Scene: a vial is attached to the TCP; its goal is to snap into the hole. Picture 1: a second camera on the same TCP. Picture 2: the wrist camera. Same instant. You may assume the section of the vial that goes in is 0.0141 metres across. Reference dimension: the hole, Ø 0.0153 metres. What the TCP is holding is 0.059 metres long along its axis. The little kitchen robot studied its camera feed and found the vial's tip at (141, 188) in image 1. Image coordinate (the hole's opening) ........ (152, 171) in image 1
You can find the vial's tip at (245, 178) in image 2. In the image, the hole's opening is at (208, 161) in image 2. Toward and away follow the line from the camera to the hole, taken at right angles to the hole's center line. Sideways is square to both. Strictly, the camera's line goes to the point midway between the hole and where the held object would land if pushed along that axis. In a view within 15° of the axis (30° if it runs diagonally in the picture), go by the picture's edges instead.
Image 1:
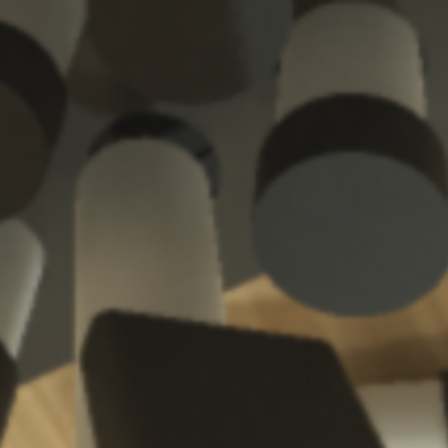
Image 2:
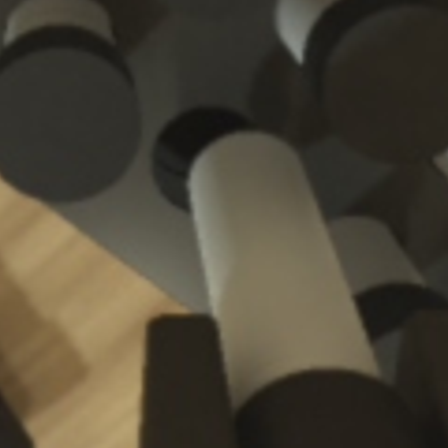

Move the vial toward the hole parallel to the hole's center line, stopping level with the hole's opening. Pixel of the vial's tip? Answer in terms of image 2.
(234, 152)

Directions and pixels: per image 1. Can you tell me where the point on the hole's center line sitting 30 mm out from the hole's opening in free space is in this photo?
(119, 326)

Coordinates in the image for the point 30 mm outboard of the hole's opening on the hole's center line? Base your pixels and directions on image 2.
(241, 253)

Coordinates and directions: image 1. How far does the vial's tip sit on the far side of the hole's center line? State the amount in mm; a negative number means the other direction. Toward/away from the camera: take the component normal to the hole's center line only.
-3.4

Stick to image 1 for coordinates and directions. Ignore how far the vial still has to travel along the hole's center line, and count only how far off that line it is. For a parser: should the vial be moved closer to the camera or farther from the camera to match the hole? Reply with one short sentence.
It should be moved farther from the camera.

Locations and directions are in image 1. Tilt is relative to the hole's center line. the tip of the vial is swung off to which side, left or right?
left

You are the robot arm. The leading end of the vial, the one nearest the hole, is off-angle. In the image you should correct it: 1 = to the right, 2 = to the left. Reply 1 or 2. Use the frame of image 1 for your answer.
1

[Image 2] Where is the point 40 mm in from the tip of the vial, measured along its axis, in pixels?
(303, 385)

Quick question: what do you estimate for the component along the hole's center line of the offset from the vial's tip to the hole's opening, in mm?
9.8 mm

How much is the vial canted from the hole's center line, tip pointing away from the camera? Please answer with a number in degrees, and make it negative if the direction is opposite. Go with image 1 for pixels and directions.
-1

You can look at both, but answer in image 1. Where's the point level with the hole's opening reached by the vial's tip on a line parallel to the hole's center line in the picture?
(151, 144)

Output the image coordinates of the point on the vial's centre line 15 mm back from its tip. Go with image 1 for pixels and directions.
(147, 273)
